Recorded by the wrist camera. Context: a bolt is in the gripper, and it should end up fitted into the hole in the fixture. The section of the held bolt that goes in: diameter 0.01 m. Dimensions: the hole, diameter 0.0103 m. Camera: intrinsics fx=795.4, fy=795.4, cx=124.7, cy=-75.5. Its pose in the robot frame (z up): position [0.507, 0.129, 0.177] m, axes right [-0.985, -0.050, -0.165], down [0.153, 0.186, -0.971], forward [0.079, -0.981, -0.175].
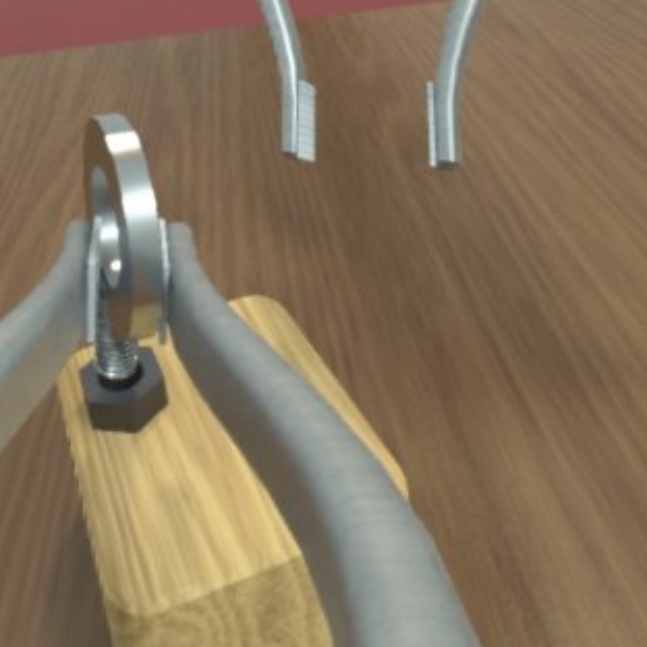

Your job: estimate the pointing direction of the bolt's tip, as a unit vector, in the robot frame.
[0.19, -0.16, -0.97]
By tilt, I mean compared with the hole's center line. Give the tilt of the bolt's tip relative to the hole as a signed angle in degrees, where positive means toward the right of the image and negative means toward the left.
-9°
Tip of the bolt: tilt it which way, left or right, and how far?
9° to the right
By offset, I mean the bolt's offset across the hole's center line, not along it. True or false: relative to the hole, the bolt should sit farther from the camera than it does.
True
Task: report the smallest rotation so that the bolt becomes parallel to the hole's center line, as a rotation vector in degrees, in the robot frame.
[10, 11, 0]
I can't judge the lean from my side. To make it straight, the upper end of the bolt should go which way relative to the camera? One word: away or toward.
away
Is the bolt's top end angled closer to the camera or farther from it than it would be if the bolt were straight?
It's angled closer to the camera.
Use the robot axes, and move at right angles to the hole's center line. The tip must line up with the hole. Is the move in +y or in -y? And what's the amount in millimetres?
4 mm -y
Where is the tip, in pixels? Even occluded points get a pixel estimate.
(116, 360)
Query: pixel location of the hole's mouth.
(120, 373)
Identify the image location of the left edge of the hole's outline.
(98, 378)
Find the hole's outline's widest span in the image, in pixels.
45
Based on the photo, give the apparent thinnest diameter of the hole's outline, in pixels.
32
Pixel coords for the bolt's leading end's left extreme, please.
(94, 363)
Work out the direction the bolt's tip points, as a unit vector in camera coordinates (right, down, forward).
[-0.02, 0.94, 0.35]
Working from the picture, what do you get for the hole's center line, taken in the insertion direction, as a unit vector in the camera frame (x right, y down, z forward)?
[0.16, 0.97, 0.18]
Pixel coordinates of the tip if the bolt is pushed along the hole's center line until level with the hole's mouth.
(121, 386)
